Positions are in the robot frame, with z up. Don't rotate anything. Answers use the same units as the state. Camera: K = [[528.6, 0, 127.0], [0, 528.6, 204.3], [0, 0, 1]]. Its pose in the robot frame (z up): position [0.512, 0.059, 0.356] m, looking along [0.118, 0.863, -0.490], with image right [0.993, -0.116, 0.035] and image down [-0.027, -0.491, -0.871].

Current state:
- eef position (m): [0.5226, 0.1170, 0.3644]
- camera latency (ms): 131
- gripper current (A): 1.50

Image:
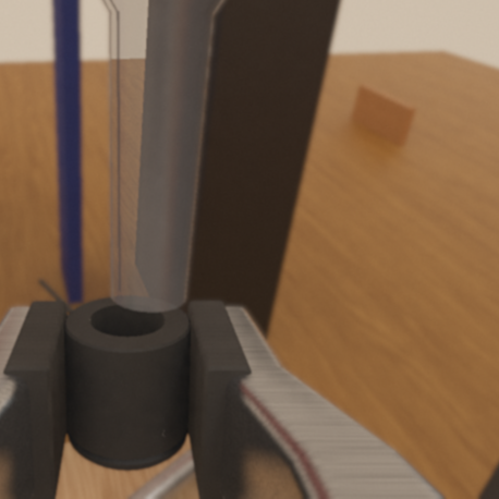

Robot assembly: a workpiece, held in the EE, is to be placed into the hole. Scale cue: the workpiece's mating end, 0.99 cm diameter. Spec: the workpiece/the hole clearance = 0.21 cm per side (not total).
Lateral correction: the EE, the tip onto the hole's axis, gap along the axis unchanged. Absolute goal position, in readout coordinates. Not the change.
[0.5252, 0.1546, 0.3531]
